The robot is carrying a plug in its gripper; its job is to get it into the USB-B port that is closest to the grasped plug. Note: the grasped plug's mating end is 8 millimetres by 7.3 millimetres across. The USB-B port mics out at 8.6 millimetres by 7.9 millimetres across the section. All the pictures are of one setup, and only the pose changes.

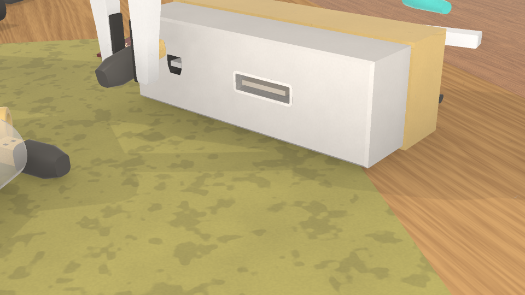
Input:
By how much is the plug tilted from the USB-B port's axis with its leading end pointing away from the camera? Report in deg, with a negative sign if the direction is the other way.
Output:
-5
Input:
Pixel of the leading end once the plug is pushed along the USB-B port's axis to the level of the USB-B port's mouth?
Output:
x=171, y=42
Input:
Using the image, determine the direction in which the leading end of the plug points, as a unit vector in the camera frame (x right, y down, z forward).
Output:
[0.63, -0.50, 0.59]

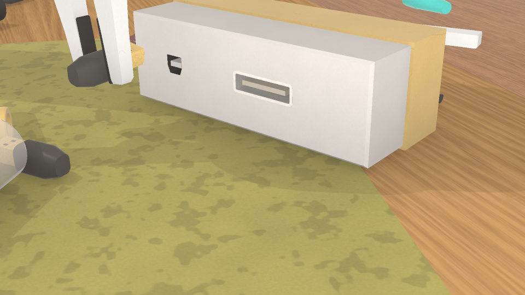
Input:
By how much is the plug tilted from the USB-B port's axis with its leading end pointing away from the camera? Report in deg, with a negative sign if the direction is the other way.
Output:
-3
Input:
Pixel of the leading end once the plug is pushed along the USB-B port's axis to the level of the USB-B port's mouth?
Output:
x=173, y=43
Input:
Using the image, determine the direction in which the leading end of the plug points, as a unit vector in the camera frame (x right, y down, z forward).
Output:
[0.67, -0.37, 0.65]
